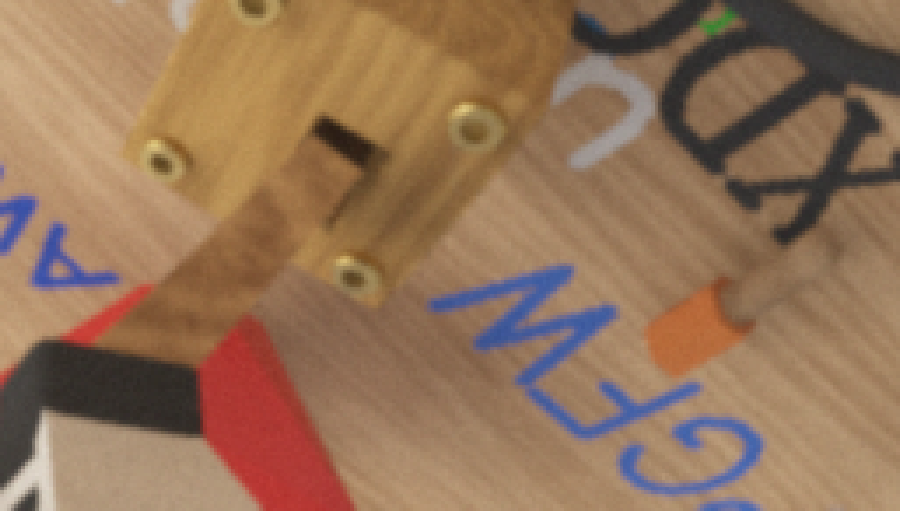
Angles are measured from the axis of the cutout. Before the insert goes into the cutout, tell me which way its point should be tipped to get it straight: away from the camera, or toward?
Toward

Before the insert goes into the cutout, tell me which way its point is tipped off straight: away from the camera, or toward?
Away

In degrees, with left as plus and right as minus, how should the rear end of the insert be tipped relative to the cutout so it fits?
-7°

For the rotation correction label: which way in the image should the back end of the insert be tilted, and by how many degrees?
Right, 7°

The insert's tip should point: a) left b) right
a

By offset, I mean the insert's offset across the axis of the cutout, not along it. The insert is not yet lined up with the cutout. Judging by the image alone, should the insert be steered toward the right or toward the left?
Toward the right

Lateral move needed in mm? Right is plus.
1.3 mm

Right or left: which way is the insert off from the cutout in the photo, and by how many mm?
Left, 1.3 mm
